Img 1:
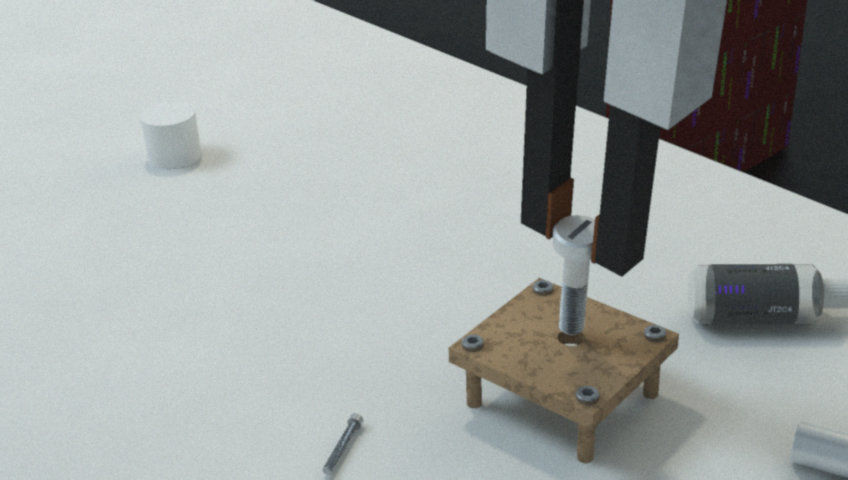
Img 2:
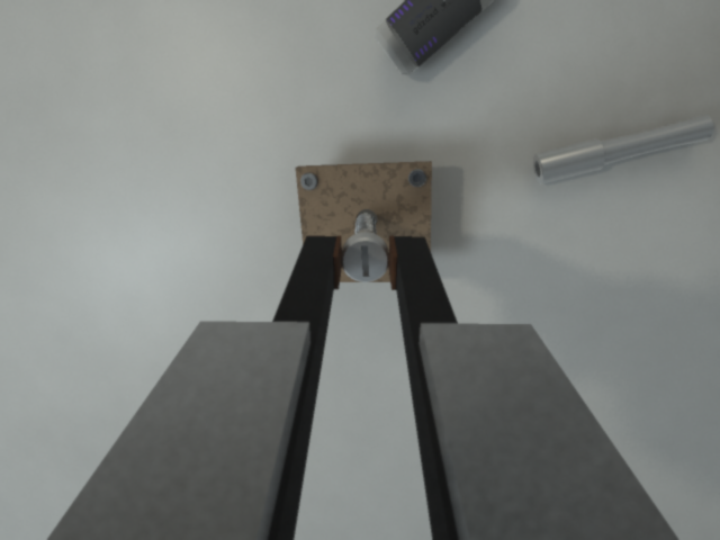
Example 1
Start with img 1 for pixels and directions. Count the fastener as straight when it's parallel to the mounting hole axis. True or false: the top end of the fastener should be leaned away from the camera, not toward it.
True
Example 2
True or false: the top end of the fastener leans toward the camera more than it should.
True
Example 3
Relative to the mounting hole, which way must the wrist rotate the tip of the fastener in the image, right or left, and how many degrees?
Right, 2 degrees
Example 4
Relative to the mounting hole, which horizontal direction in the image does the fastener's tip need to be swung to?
Right
